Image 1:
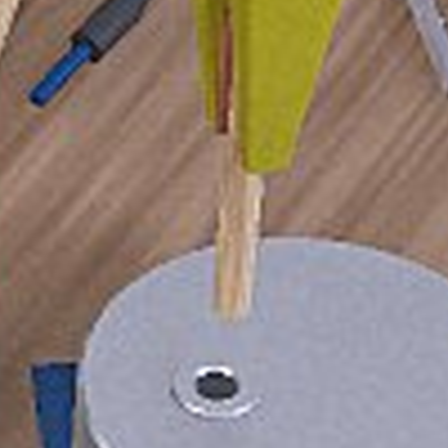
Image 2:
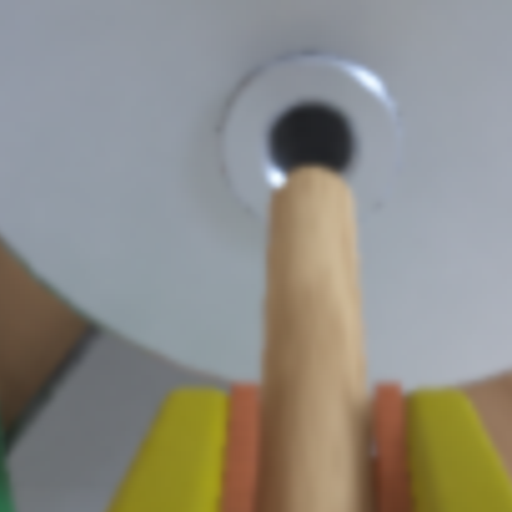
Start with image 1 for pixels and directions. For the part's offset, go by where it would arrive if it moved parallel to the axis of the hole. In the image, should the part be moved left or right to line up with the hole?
Left
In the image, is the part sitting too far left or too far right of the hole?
Right
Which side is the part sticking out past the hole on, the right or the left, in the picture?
right
